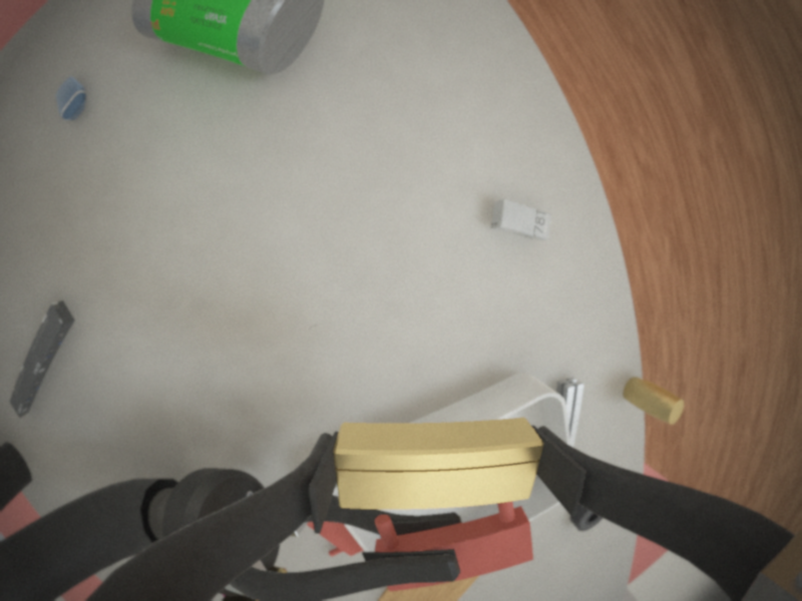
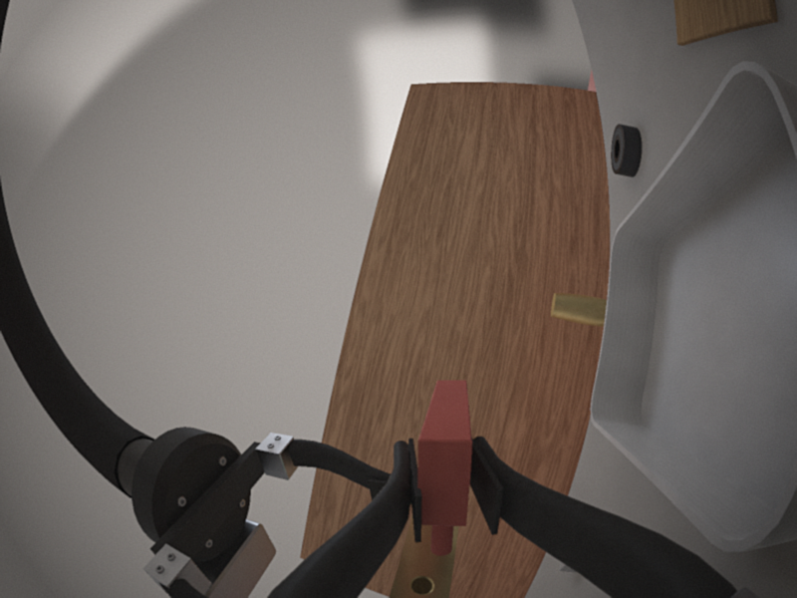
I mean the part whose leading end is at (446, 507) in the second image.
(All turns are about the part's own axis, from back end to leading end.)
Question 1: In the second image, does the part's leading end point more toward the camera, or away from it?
away
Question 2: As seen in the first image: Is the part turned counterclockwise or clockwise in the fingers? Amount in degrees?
counterclockwise, 11 deg
